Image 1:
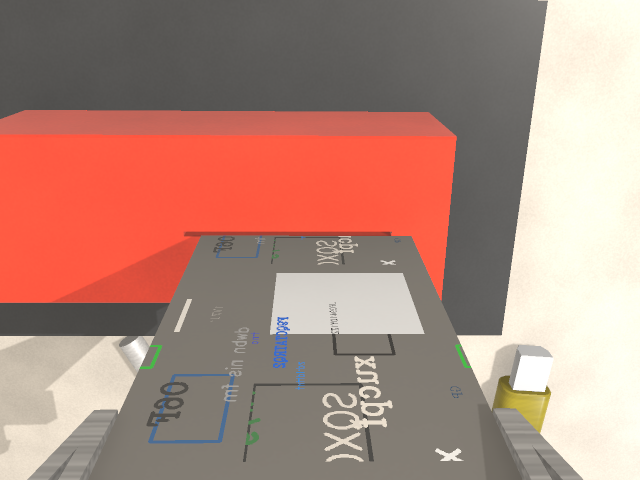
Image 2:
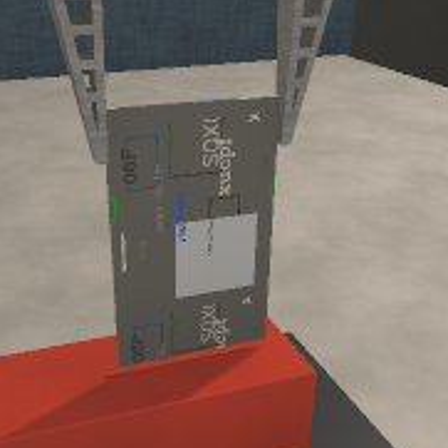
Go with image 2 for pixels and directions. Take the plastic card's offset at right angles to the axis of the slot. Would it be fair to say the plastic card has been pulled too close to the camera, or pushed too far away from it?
pushed

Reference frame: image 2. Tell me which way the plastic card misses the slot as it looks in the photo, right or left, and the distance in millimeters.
Right, 5 millimeters

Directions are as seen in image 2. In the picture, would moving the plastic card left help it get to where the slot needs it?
Yes
